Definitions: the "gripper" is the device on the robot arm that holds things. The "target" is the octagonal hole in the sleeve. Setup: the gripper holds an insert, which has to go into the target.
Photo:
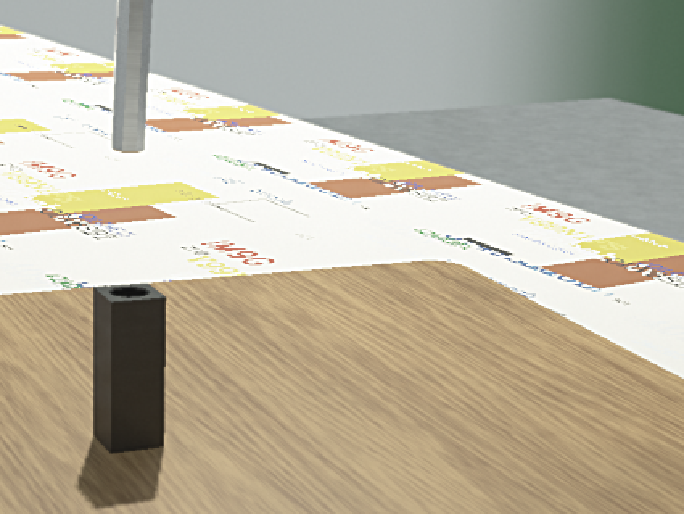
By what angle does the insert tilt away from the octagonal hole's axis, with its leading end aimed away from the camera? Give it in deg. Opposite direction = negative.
+1

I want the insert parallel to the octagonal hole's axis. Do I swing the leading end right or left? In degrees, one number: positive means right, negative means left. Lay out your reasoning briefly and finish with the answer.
Leading end at [127, 150]
30 mm back along its center line: [133, 26]
If it were straight, that would be at [127, 25]
The difference has a component of 5.7 px right
At about 4.34 px/mm, that's 5.7 / 4.34 = 1.3 mm
Its back end leans asin(1.3 / 30) = 2° that way, so its leading end points left
Final answer: +2
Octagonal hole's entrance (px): [129, 292]
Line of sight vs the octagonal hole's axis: 74°
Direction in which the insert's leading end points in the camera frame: [-0.12, 0.95, 0.27]

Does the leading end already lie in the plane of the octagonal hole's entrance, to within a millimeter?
No
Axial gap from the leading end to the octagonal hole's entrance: 36.0 mm
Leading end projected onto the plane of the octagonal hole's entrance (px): [126, 293]
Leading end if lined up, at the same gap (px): [130, 149]
